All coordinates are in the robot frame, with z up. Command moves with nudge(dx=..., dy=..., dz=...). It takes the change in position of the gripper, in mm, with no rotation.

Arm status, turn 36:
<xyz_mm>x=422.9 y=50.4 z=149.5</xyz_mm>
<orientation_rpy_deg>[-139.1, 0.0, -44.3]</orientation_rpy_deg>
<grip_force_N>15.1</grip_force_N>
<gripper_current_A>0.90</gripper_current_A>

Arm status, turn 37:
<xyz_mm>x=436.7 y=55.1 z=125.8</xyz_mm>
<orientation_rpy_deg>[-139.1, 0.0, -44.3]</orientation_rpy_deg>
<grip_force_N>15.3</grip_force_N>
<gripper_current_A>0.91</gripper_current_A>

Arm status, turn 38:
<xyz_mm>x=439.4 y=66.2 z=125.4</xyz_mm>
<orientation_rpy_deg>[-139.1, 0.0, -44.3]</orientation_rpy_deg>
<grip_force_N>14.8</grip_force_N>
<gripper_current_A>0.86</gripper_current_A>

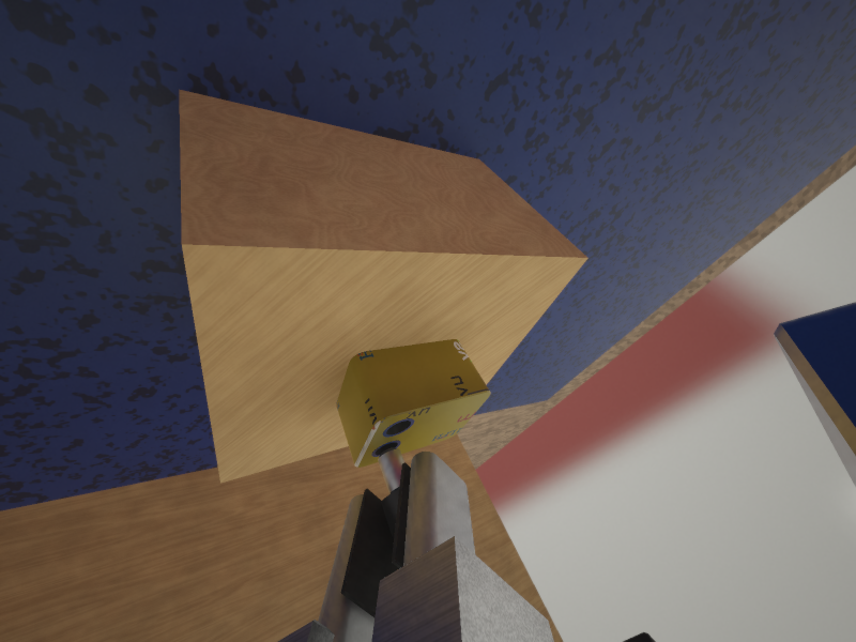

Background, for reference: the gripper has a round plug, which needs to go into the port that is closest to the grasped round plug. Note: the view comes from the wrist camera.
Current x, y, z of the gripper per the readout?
x=439.4 y=66.2 z=125.4
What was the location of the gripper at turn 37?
x=436.7 y=55.1 z=125.8
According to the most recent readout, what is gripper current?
0.86 A
